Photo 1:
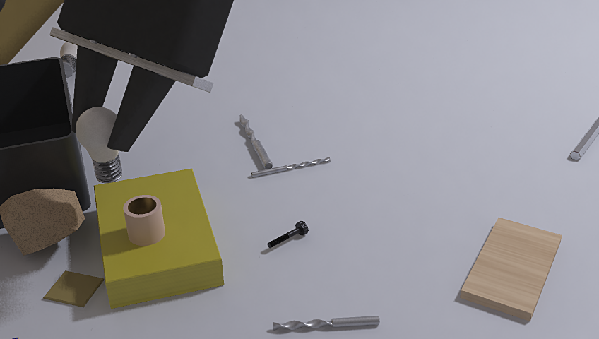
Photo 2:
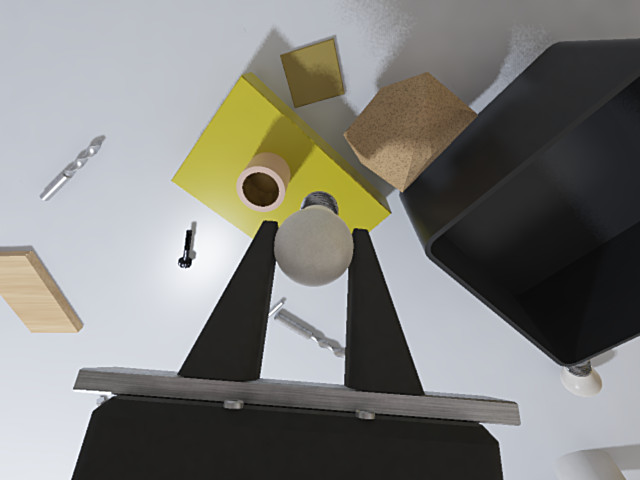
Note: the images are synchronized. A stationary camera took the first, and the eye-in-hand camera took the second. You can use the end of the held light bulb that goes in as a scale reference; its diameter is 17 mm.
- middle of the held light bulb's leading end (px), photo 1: (109, 175)
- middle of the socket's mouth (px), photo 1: (142, 205)
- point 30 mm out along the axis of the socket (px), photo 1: (135, 165)
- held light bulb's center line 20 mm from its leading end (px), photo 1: (103, 149)
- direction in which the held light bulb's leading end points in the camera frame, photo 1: [0.02, 0.79, 0.61]
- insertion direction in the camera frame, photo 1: [0.02, 0.82, 0.57]
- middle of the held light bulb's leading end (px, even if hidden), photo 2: (319, 207)
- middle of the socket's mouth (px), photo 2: (260, 190)
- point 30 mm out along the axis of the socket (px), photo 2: (245, 220)
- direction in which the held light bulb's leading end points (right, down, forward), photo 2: [0.06, -0.49, 0.87]
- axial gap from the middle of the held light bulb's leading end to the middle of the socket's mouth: 10.6 mm
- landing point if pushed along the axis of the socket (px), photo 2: (320, 198)
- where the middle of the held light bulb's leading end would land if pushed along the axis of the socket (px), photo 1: (112, 189)
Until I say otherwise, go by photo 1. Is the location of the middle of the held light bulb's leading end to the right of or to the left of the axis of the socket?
left
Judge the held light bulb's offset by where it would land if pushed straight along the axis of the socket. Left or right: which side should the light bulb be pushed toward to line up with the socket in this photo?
right
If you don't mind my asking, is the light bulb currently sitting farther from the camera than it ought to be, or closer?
farther
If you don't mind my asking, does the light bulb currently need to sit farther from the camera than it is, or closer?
closer
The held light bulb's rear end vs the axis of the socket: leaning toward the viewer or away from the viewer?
toward
